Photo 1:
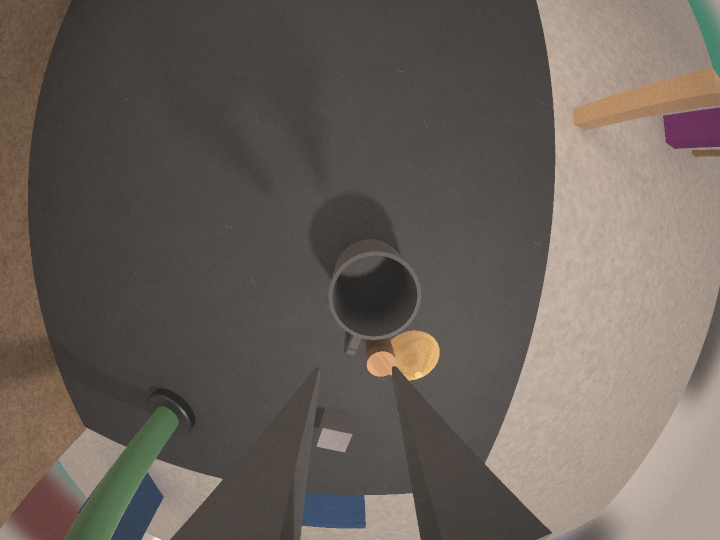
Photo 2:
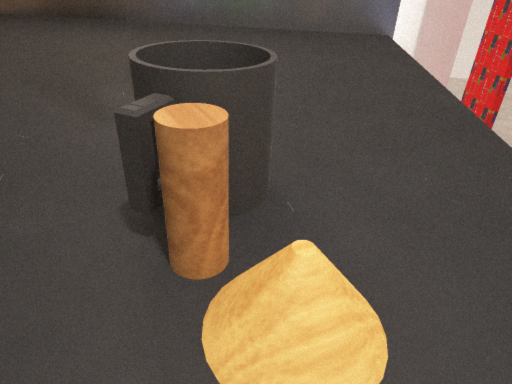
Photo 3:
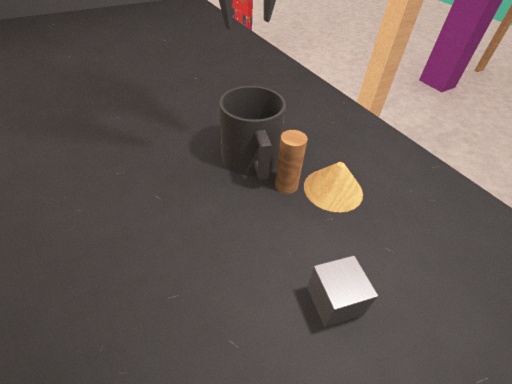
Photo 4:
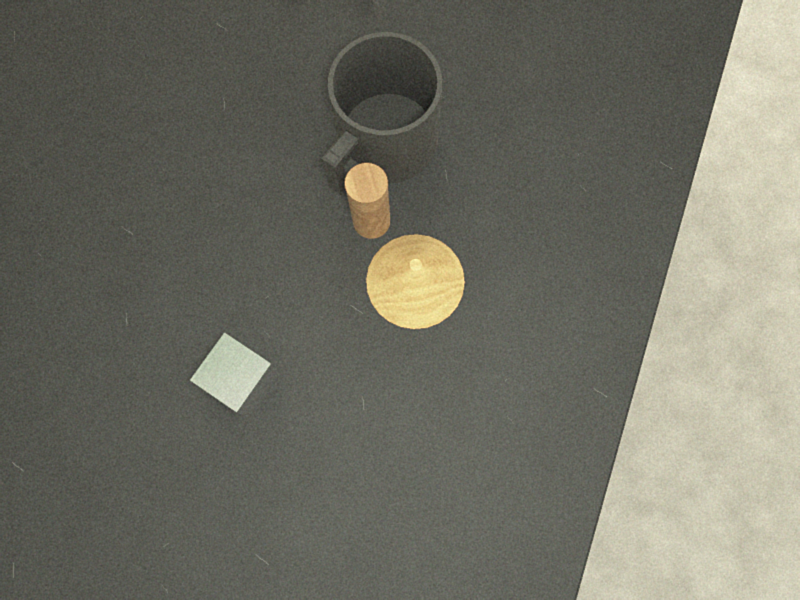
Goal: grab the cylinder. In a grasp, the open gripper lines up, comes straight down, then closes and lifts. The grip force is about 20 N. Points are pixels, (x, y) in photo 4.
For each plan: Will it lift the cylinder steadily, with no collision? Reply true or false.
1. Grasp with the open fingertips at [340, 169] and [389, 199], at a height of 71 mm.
true
